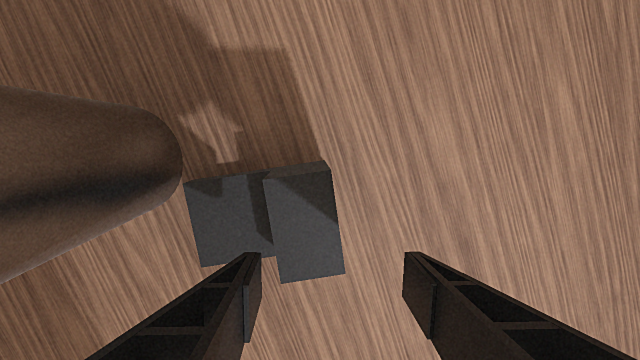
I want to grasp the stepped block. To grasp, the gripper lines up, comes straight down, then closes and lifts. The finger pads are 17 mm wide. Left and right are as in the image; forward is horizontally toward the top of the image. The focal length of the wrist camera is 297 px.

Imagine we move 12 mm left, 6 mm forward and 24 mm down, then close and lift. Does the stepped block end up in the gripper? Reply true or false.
false

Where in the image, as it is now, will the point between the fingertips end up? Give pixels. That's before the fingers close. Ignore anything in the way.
(301, 236)

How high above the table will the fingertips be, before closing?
51 mm

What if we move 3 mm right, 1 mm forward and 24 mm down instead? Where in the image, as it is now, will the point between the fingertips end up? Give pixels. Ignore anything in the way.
(334, 246)

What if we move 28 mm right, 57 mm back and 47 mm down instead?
(376, 330)

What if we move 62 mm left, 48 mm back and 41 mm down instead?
(204, 327)

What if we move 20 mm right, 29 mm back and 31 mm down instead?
(367, 300)

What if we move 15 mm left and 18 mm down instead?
(293, 254)

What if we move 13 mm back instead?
(332, 307)
